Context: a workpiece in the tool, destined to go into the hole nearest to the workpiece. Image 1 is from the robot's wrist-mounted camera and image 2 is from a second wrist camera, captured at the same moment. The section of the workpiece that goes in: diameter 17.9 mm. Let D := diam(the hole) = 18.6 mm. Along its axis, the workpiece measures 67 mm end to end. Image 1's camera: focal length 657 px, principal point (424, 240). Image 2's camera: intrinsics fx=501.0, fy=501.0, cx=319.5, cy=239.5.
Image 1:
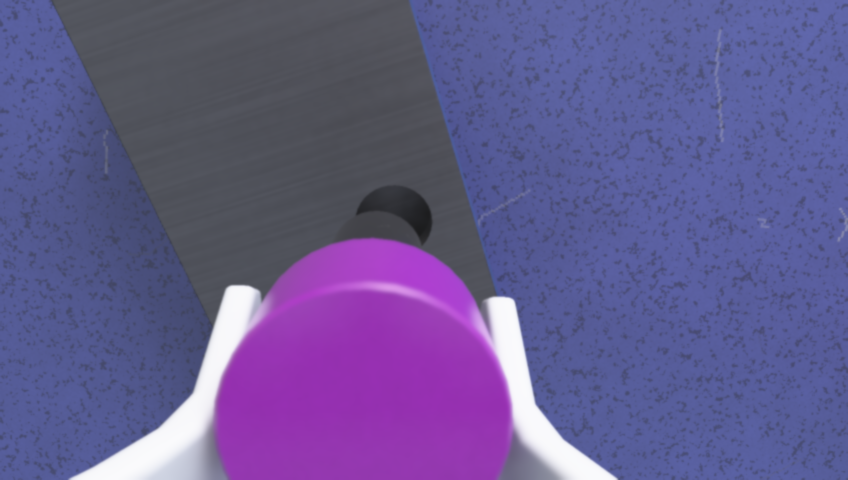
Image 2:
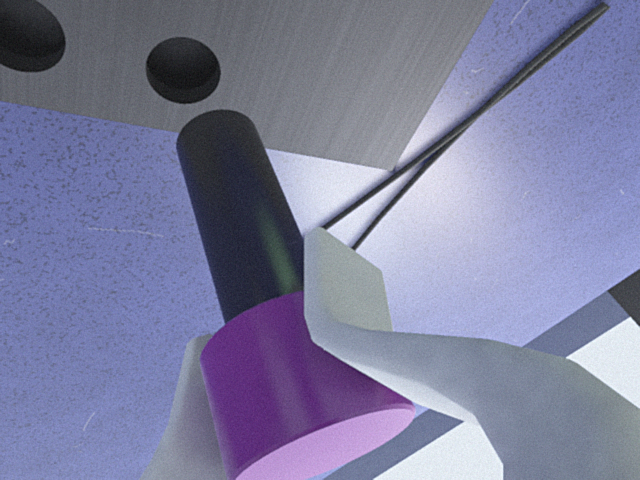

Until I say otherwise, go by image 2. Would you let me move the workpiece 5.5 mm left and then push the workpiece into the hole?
Not yet. Tilt the workpiece's tail end 7° left and 6° towards the camera, pivoting on its tip. Then make that move, and slide it straight in.
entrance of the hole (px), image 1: (393, 222)
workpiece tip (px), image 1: (376, 256)
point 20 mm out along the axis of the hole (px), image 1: (394, 254)
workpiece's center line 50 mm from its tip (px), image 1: (369, 357)
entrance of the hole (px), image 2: (183, 72)
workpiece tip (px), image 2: (218, 143)
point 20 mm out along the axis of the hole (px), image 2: (188, 117)
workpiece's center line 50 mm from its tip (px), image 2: (289, 347)
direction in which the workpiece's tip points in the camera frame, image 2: [-0.34, -0.77, 0.54]
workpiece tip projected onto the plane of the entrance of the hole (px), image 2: (205, 70)
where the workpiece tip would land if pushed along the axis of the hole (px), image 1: (379, 205)
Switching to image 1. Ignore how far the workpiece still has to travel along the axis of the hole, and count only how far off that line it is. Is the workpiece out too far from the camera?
No
